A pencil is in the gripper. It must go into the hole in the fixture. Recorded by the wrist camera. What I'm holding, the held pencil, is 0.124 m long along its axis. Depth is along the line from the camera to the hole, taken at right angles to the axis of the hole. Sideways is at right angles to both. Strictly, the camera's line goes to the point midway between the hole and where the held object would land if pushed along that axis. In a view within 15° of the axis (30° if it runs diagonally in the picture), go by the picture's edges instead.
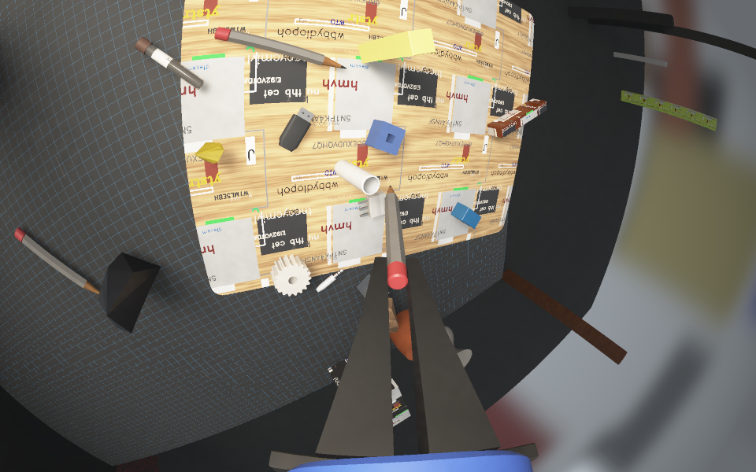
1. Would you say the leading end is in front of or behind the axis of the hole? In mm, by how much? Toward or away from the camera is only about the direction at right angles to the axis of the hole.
17.0 mm behind

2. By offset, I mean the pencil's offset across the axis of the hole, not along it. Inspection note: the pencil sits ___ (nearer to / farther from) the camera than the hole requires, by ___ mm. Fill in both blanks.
Farther from, 17.0 mm

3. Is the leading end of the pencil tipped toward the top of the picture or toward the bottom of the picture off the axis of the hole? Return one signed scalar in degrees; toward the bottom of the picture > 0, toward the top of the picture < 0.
-20

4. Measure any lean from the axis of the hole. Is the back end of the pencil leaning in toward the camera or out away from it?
toward
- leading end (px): (390, 185)
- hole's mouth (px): (371, 185)
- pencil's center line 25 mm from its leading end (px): (391, 198)
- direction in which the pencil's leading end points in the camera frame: [0.00, -0.55, 0.84]
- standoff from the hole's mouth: 0.4 mm
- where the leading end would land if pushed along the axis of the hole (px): (390, 185)
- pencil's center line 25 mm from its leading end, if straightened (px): (406, 194)
